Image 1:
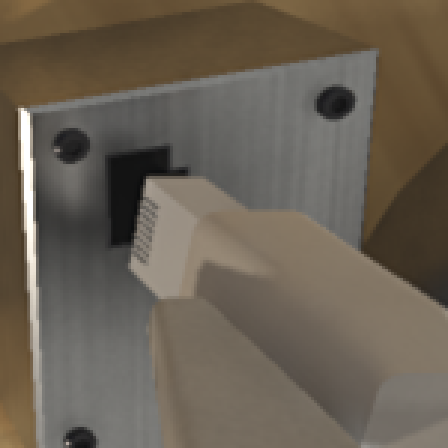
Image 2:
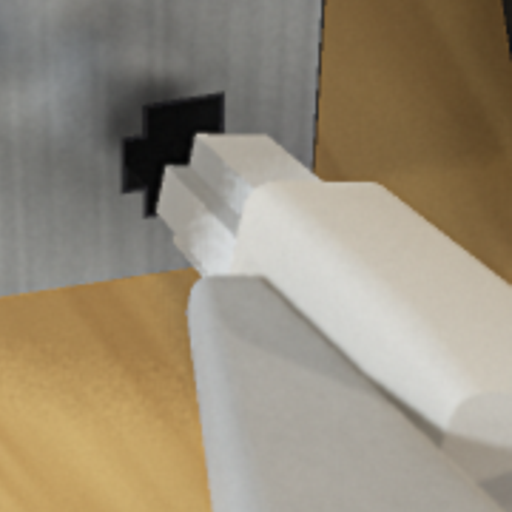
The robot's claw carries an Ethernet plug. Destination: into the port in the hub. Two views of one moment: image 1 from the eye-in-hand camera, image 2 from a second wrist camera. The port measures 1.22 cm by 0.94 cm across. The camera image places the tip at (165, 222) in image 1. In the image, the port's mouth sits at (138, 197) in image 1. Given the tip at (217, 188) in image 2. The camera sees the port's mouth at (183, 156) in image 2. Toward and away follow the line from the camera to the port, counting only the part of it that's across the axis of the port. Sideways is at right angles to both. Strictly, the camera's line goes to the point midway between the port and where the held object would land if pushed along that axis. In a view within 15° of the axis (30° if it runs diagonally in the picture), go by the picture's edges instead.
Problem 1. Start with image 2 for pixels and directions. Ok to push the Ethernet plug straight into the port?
No. Roll the Ethernet plug 10° counterclockwise, as seen from its back end. Then slide it straight in.
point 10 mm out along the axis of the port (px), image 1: (176, 231)
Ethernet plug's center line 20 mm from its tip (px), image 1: (262, 305)
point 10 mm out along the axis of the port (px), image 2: (229, 200)
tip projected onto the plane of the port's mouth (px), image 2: (183, 156)
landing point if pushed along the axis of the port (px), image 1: (137, 198)
